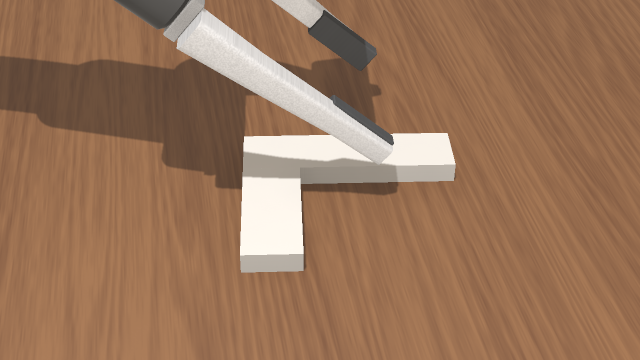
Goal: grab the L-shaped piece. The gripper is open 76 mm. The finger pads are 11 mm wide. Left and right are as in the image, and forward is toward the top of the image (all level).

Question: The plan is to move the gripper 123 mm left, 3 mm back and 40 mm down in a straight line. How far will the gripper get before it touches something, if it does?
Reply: About 39 mm
